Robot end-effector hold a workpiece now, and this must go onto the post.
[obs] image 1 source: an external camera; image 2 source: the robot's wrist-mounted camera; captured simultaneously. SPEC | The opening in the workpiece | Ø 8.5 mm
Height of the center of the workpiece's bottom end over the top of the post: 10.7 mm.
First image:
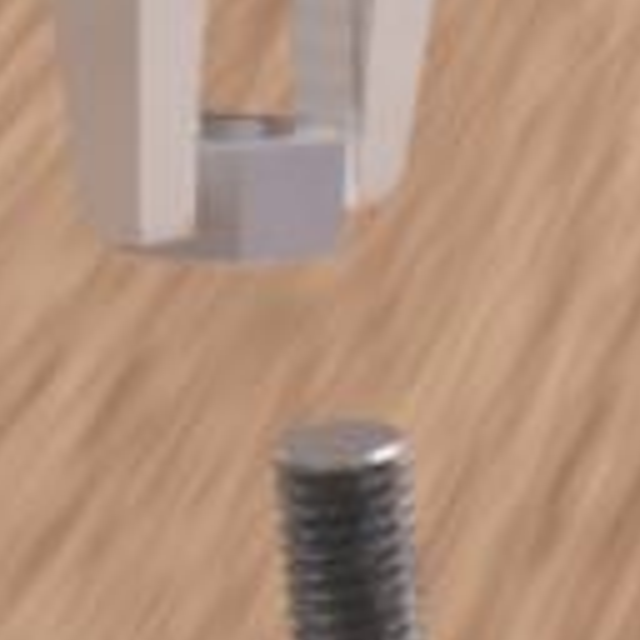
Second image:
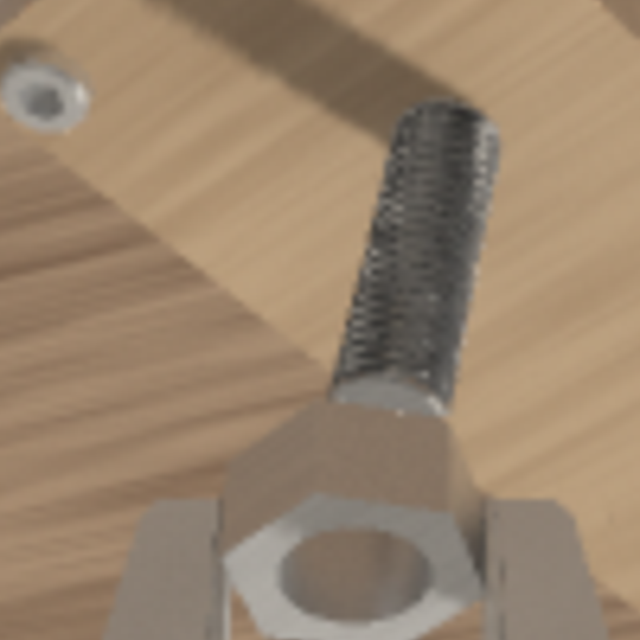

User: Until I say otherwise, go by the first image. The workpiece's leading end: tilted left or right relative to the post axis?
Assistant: Left
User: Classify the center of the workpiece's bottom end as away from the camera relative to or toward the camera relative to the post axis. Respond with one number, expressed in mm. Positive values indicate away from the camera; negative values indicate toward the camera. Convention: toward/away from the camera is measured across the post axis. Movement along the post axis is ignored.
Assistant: +4.8
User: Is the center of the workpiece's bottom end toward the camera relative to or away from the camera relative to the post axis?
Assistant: Away
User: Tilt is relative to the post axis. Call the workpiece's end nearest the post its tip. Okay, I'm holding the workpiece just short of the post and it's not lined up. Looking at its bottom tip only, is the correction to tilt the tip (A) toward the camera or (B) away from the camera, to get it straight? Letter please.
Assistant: B
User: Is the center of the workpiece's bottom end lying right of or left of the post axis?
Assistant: Left
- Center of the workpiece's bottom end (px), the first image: [221, 247]
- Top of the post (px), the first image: [339, 440]
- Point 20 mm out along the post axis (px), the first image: [308, 105]
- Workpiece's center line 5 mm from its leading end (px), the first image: [223, 161]
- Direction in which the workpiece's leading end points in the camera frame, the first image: [0.00, 0.98, 0.19]
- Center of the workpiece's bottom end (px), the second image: [355, 477]
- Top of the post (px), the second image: [385, 420]
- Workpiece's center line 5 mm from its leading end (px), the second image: [355, 549]
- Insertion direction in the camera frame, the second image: [0.14, -0.62, 0.77]
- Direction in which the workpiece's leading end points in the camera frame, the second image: [-0.03, -0.64, 0.77]
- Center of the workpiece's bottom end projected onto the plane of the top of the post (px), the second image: [387, 339]
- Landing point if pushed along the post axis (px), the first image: [238, 423]
